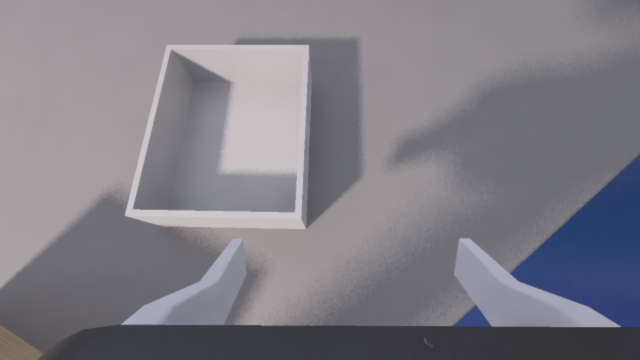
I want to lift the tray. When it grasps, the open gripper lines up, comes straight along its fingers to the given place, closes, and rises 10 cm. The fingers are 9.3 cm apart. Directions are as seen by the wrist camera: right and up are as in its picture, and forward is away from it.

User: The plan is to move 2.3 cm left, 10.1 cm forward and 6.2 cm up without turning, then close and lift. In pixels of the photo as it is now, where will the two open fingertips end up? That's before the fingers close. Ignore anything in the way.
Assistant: [250, 145] and [365, 144]

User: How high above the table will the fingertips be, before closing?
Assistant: 1.2 cm

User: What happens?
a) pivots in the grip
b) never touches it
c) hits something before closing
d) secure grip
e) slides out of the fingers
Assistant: d

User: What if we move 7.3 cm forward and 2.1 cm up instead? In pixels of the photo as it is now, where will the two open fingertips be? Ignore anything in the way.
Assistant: [272, 199] and [405, 198]

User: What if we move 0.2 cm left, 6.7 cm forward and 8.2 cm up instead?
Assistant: [268, 110] and [405, 109]

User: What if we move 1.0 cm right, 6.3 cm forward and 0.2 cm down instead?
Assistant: [285, 233] and [424, 233]

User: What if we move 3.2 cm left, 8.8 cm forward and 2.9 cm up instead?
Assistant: [233, 187] and [356, 186]

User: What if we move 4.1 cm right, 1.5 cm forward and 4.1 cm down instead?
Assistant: [336, 331] and [526, 332]

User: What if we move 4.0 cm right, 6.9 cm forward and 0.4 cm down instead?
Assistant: [328, 235] and [464, 234]

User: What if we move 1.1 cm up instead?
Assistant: [244, 232] and [456, 232]
